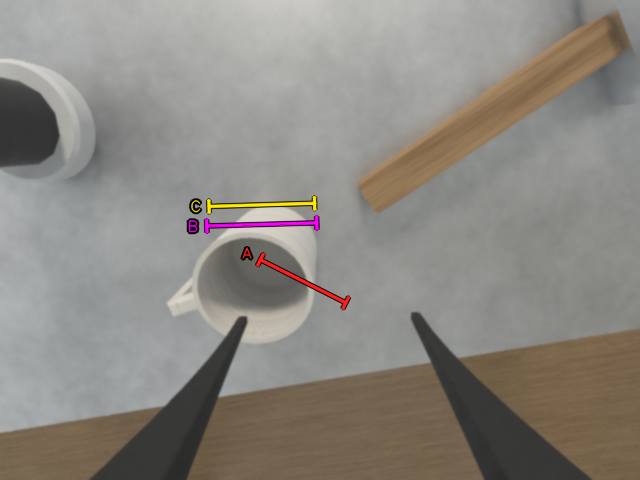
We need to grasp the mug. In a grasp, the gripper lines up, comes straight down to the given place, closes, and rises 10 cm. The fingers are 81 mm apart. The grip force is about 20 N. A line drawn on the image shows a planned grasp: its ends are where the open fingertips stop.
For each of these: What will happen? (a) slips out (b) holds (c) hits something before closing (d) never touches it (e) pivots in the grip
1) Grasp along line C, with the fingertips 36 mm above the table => d
